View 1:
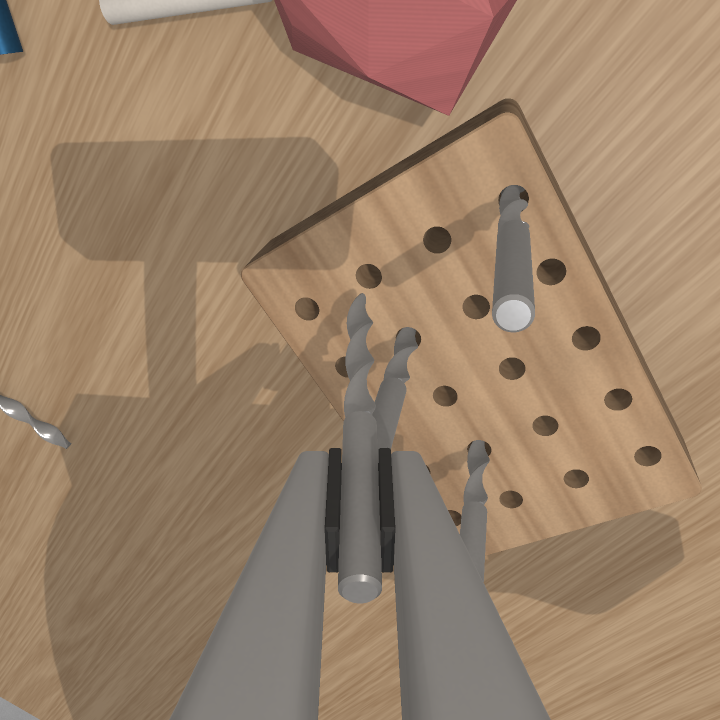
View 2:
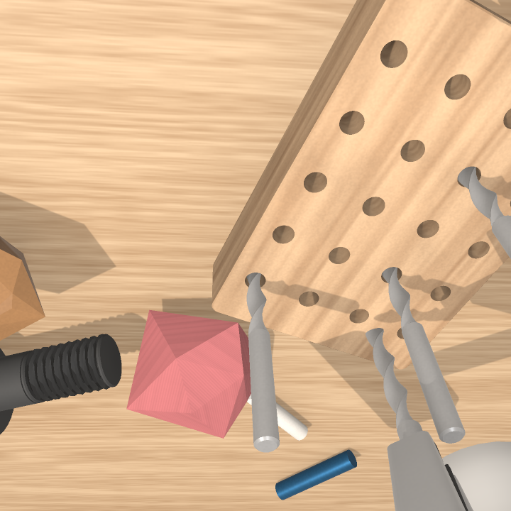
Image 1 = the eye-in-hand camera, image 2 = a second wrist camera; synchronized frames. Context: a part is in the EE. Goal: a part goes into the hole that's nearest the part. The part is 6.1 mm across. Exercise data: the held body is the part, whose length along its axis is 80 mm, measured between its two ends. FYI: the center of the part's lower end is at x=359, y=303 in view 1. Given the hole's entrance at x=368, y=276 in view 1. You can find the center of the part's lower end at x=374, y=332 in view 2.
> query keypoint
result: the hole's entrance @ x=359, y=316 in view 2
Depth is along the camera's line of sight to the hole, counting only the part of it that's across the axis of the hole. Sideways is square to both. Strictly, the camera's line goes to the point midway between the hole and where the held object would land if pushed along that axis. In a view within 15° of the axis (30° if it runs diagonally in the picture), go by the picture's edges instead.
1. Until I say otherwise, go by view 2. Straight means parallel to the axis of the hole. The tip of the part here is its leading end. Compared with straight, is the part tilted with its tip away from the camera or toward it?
It's tilted with its tip away from the camera.
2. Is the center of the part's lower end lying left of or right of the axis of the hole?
right
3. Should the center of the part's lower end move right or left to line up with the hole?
left
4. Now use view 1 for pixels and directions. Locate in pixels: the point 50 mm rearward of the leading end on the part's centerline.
x=359, y=443
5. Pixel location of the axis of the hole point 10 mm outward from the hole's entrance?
x=360, y=292
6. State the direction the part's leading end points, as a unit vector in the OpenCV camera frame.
[0.00, -0.56, 0.83]
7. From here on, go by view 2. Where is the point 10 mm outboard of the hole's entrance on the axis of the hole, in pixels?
x=365, y=337
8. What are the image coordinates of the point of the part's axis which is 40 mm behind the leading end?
x=404, y=416
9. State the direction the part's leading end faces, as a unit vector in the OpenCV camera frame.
[0.00, -0.42, 0.91]
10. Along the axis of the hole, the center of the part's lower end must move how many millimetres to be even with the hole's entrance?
9.3 mm
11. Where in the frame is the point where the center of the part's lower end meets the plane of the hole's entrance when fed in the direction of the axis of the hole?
x=368, y=312
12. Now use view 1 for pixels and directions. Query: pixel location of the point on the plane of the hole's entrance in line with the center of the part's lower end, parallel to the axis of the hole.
x=367, y=288
